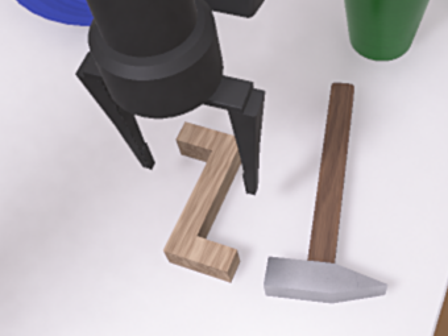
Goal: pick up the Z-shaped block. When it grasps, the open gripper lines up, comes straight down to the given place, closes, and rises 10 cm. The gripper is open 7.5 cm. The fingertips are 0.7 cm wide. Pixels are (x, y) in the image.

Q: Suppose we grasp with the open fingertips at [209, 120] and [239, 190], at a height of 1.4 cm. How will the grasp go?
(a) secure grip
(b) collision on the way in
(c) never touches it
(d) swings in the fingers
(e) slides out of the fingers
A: e
